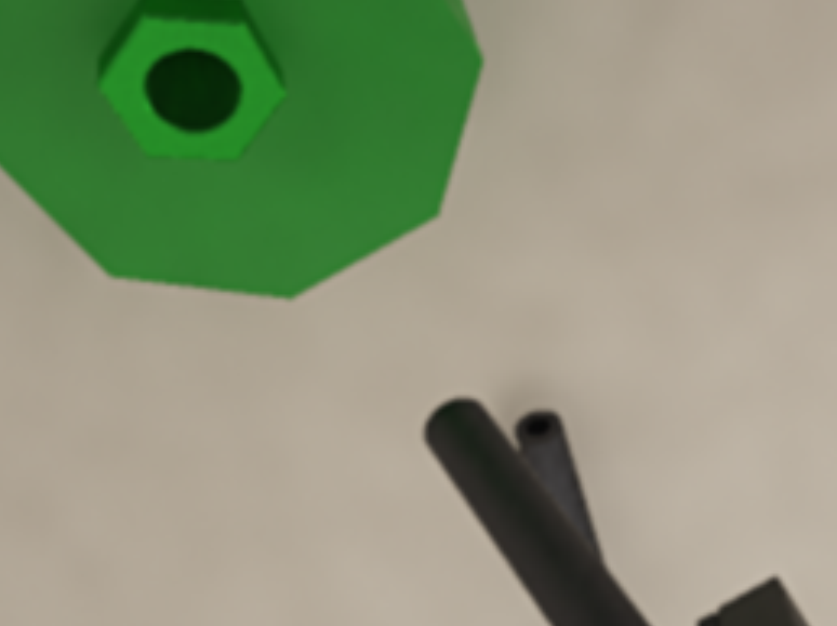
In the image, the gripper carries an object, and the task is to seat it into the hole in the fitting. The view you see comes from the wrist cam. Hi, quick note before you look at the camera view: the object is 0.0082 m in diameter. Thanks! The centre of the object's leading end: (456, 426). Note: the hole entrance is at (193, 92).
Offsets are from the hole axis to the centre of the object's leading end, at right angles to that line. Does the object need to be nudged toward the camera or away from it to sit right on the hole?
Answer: Toward it
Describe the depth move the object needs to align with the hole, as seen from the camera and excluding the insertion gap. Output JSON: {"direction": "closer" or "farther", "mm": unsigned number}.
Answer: {"direction": "closer", "mm": 35}
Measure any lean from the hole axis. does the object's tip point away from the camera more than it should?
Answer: yes
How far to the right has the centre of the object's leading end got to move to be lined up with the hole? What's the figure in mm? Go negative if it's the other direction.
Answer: -23
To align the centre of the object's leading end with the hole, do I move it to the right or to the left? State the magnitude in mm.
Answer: left, 23 mm
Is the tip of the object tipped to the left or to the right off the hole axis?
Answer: left
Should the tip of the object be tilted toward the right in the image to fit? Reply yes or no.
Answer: yes
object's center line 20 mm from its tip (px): (526, 524)
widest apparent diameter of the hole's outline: 97 px
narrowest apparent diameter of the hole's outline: 82 px
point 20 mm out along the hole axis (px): (198, 189)
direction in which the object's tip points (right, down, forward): [-0.47, -0.52, 0.71]
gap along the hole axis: 23 mm
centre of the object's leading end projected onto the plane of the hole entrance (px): (428, 311)
